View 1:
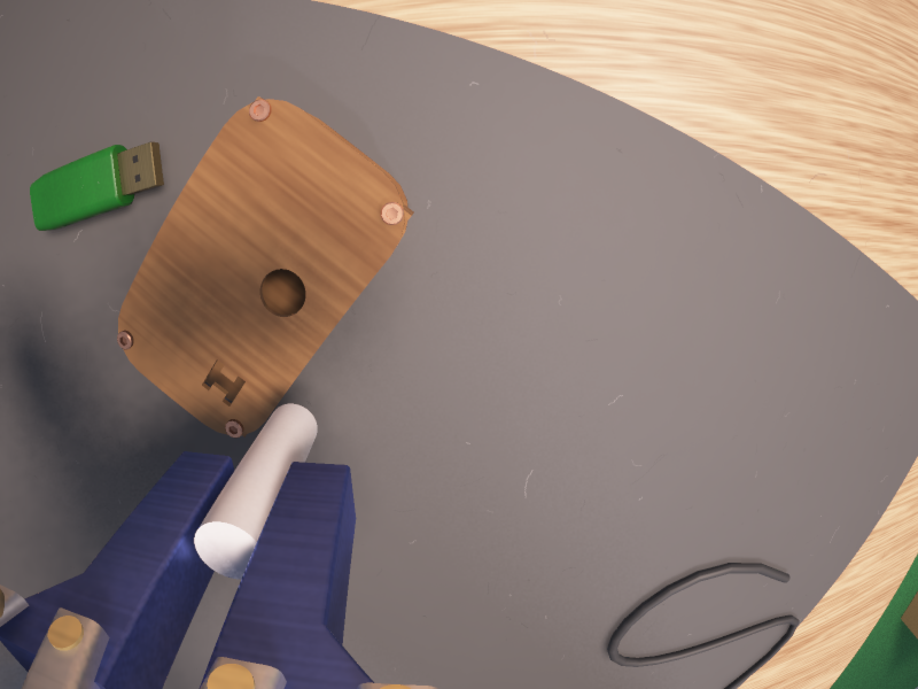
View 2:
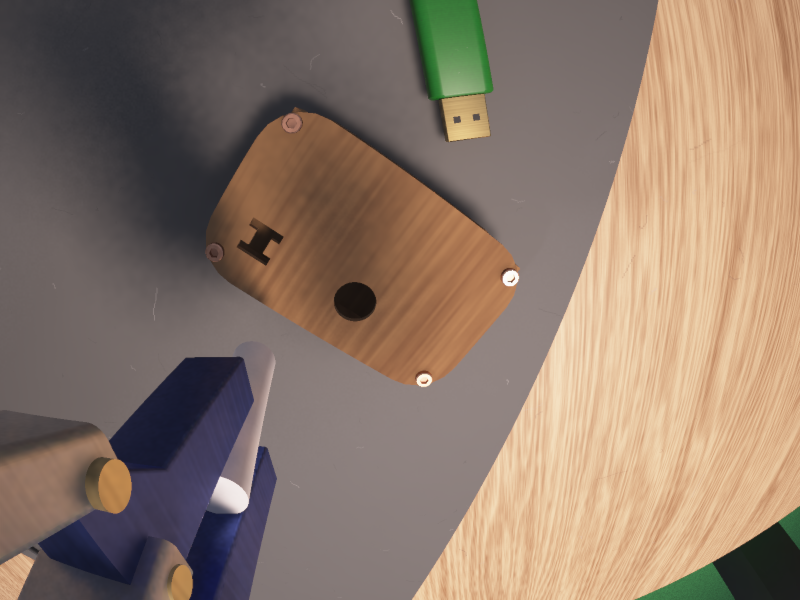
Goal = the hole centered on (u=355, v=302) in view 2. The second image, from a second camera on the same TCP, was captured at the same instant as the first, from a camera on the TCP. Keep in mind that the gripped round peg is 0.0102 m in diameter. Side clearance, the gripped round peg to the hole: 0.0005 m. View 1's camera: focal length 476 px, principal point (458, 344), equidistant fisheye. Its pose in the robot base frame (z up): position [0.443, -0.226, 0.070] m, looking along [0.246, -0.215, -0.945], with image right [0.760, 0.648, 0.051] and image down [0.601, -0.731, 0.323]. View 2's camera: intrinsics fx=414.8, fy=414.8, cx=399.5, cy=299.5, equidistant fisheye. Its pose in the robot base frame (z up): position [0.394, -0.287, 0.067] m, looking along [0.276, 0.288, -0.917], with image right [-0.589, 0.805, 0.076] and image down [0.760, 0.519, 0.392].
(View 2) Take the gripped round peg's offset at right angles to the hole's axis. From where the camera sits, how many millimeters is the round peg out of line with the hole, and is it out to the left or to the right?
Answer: 20.2 mm, to the left
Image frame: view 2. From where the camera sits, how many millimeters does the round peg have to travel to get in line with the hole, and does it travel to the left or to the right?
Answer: 20.2 mm, to the right
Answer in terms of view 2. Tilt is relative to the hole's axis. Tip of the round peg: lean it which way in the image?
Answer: Right
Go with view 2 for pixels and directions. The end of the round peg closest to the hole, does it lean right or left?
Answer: It leans left.
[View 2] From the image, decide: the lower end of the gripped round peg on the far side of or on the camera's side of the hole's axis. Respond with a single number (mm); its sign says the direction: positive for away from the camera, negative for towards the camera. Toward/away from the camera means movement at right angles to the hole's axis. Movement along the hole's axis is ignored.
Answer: 13.9
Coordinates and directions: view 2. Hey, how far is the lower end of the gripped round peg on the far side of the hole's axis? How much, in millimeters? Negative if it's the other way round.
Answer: 13.9
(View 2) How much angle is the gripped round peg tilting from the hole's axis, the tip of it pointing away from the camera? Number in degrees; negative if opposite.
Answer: 0
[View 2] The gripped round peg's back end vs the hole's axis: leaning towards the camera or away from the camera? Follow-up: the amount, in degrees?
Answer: 0 degrees
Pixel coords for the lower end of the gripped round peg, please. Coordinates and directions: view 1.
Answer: (293, 426)
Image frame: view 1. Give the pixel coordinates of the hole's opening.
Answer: (282, 293)
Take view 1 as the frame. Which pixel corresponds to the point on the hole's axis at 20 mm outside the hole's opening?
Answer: (251, 317)
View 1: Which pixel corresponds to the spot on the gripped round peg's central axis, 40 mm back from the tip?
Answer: (229, 550)
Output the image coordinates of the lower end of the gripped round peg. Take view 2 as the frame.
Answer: (254, 360)
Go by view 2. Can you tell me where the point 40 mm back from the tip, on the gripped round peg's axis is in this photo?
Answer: (217, 494)
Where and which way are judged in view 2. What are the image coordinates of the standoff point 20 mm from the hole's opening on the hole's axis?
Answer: (352, 338)
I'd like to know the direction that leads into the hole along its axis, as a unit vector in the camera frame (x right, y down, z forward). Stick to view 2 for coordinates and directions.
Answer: [-0.08, -0.39, 0.92]
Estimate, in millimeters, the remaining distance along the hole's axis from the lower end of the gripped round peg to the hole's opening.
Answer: 17.4 mm
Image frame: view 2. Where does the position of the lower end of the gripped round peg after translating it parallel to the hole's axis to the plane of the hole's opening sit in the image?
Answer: (269, 326)
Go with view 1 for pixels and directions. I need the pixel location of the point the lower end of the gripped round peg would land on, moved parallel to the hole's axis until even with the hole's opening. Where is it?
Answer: (312, 391)
